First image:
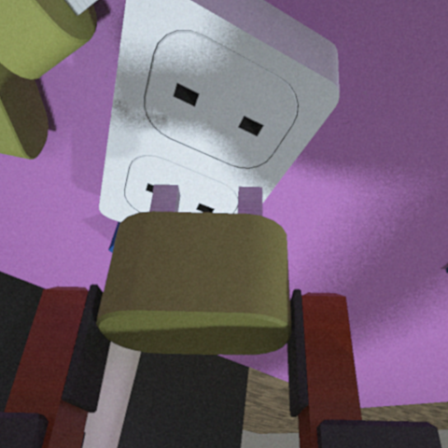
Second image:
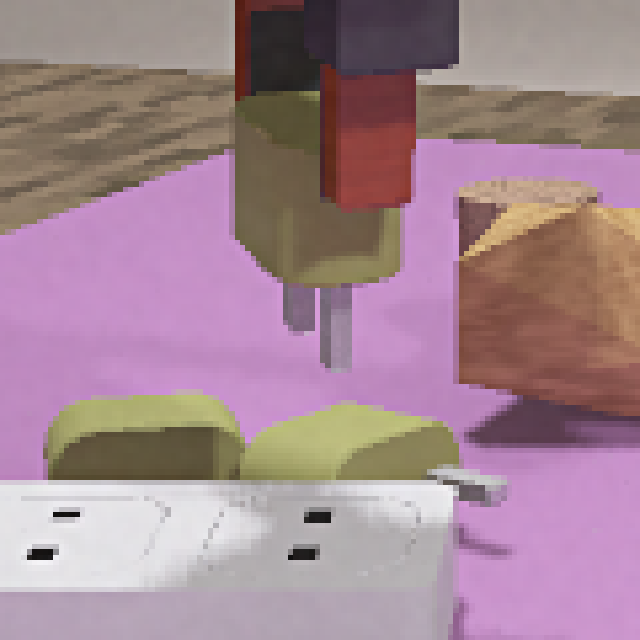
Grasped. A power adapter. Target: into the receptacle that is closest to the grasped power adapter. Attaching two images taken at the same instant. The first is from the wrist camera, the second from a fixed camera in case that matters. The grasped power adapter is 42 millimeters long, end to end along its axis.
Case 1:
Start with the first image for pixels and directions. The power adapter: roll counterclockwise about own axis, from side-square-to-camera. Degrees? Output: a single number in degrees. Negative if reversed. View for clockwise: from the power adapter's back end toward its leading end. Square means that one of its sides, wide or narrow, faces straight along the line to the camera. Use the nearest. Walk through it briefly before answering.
Across its leading end, its midline runs from (156, 188) to (262, 191)
Square to the camera, that would run from (155, 183) to (261, 196)
So it's rolled about 8° counterclockwise
Final answer: 8

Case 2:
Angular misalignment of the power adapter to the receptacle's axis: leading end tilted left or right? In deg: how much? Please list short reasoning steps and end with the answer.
Leading end at (209, 189)
30 mm back along its center line: (200, 288)
If it were straight, that would be at (188, 286)
The difference has a component of 11.6 px right
At about 4.44 px/mm, that's 11.6 / 4.44 = 2.6 mm
Its back end leans asin(2.6 / 30) = 5° that way, so its leading end points left
Final answer: Left, 5°

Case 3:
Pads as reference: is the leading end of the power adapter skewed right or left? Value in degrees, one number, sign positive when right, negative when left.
0

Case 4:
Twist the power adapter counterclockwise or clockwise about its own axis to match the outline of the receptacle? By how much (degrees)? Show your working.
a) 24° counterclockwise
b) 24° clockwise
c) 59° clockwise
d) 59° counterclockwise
Across its leading end, its midline runs from (156, 188) to (262, 191)
Matched to the receptacle, that would run from (156, 172) to (256, 205)
So it's rolled about 24° counterclockwise
Final answer: b

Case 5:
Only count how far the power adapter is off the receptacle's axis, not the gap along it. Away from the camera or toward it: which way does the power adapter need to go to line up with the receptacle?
away

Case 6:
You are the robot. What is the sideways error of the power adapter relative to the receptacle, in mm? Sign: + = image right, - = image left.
+1.8 mm

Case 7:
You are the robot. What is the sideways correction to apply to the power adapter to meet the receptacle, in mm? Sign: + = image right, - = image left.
-1.8 mm
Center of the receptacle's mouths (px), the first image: (219, 111)
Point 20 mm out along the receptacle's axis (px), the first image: (209, 154)
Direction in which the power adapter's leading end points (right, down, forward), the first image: [0.02, -0.88, 0.47]
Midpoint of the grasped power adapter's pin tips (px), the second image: (316, 348)
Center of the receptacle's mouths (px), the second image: (311, 533)
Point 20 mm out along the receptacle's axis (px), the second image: (309, 425)
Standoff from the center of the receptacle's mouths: 34.4 mm
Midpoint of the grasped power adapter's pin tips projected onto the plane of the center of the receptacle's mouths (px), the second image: (319, 536)
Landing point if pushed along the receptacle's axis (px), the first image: (225, 109)
